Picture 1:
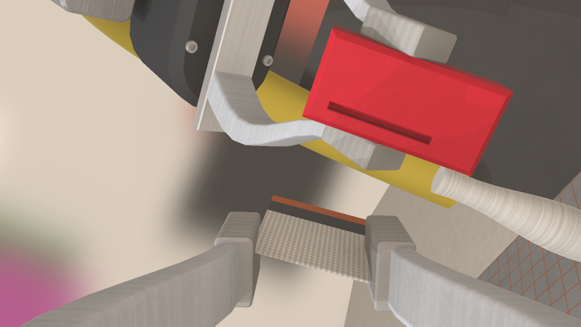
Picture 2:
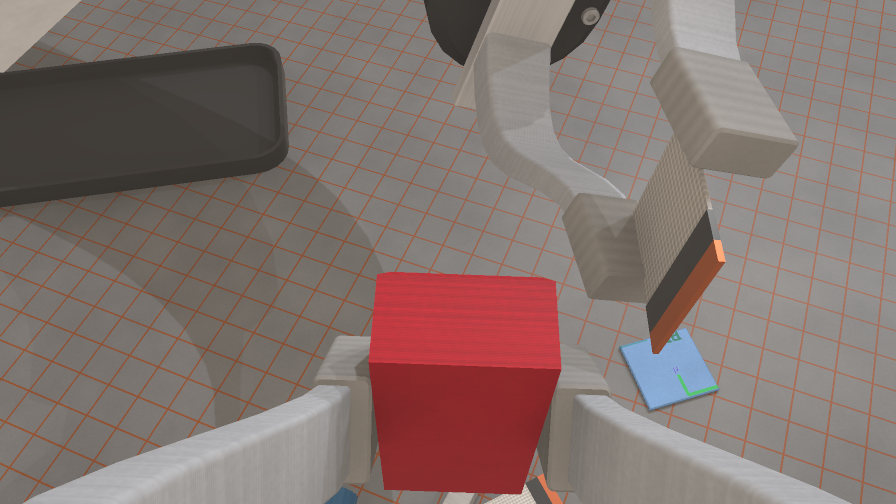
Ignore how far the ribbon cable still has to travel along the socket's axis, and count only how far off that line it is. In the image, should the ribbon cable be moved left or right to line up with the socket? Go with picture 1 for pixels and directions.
Right
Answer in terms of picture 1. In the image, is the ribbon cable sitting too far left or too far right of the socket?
Left
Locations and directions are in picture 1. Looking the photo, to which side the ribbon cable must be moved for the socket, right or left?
Right
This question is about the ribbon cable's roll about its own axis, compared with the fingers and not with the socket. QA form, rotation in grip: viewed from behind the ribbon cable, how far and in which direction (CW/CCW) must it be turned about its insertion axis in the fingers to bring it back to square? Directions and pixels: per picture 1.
12° CCW
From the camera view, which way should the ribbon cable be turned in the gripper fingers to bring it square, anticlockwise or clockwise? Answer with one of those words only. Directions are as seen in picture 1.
anticlockwise
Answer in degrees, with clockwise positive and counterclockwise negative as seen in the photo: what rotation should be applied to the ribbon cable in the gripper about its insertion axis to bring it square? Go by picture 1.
-12°
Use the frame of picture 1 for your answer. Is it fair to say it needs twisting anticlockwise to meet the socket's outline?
No
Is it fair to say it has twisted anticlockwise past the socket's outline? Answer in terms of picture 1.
Yes
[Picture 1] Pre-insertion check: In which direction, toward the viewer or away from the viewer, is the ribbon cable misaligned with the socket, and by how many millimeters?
Away from the viewer, 26.4 mm
